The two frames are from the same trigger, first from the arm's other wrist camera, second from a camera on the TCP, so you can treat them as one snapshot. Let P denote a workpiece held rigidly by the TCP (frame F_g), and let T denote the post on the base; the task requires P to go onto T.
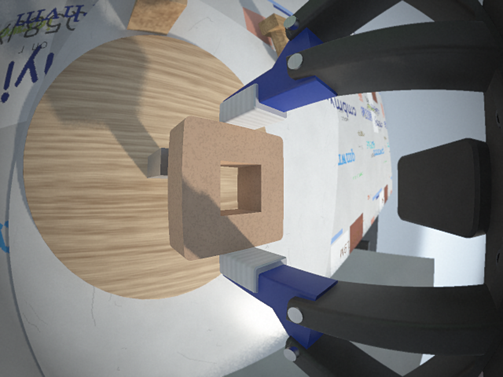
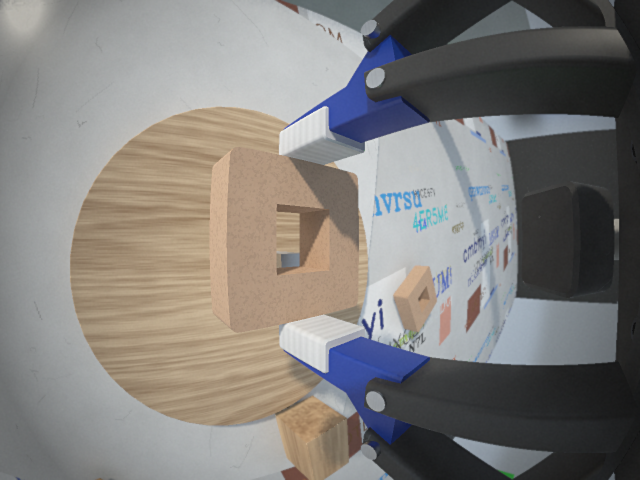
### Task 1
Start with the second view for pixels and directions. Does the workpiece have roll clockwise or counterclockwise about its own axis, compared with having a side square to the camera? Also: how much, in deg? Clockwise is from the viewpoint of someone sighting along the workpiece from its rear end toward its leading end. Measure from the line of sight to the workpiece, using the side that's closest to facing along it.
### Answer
0°

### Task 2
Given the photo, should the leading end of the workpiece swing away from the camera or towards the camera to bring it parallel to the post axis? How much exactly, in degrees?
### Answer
Away, 1°

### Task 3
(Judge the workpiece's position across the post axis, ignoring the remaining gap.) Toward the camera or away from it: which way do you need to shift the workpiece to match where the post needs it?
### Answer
Away

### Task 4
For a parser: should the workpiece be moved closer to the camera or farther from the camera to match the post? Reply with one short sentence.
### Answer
It should be moved farther from the camera.
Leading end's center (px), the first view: (219, 188)
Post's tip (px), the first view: (173, 162)
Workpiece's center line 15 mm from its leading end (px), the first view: (241, 188)
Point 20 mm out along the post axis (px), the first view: (191, 155)
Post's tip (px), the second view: (293, 268)
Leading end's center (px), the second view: (276, 239)
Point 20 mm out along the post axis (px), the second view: (325, 273)
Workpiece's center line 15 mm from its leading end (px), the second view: (303, 239)
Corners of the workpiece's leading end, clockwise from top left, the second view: (212, 162), (328, 181), (328, 298), (212, 317)
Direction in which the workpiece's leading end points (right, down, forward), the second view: [-0.65, 0.00, 0.76]
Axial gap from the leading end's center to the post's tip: 14.1 mm
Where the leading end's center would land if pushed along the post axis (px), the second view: (258, 239)
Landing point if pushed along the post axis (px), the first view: (204, 188)

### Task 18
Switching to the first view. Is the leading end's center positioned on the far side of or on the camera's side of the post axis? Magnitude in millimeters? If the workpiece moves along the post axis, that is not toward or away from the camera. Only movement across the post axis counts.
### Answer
Far side, 14.0 mm

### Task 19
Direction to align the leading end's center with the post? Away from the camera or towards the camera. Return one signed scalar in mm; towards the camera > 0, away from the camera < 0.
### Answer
+14.0
